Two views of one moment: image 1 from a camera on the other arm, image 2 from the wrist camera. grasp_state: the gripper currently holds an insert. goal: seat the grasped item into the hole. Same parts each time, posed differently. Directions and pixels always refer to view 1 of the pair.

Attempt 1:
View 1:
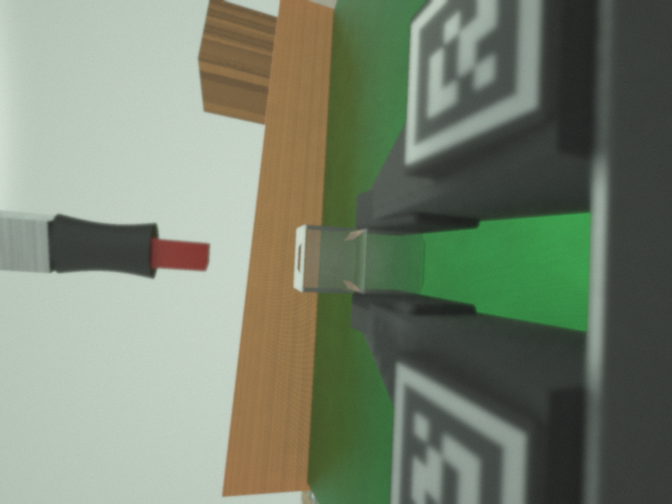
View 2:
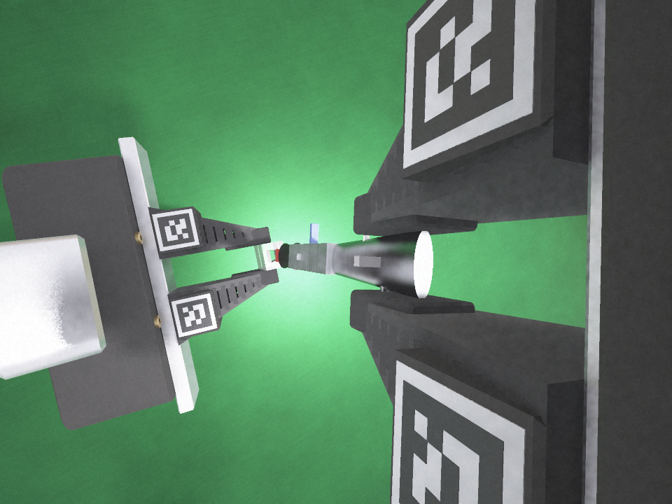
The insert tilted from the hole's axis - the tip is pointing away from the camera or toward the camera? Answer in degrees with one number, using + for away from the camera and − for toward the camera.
-3
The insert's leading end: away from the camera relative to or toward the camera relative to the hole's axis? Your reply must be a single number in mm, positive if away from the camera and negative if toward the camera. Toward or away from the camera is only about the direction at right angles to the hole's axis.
-1.2
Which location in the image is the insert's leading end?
(208, 255)

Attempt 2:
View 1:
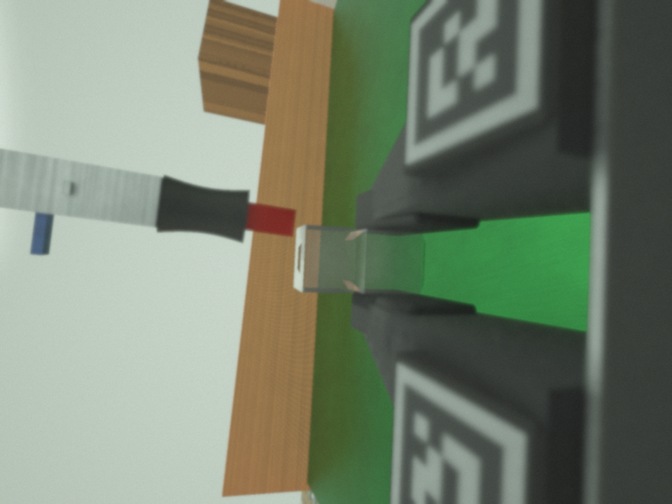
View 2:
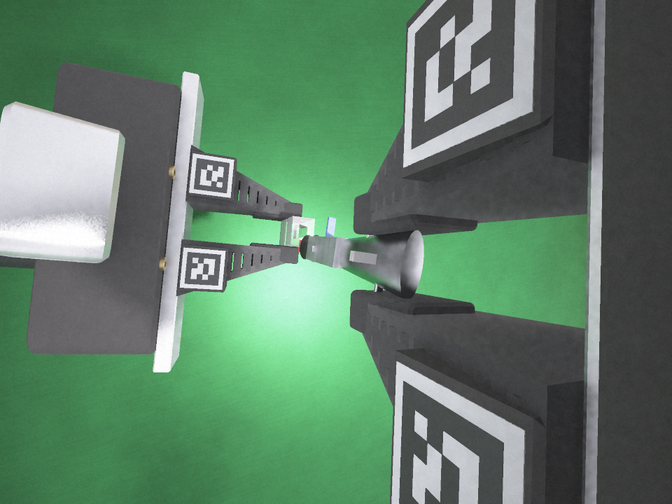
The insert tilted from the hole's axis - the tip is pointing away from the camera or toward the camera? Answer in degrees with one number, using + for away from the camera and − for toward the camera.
3
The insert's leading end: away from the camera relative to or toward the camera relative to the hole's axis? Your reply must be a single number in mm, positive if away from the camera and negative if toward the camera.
0.0
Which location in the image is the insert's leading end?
(293, 223)

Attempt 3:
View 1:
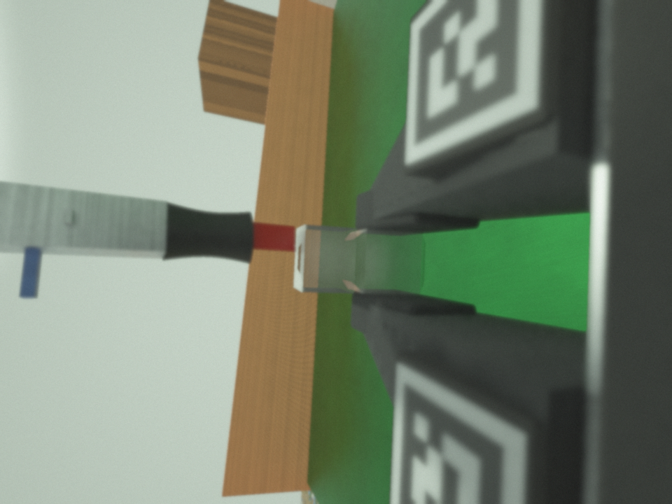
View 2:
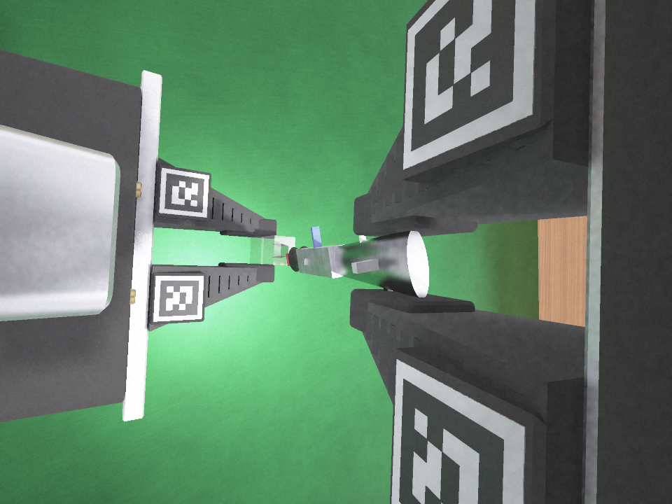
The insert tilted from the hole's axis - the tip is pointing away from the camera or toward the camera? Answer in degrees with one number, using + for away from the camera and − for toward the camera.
16
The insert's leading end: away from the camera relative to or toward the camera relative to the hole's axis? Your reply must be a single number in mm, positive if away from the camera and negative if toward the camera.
2.0
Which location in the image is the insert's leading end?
(292, 240)
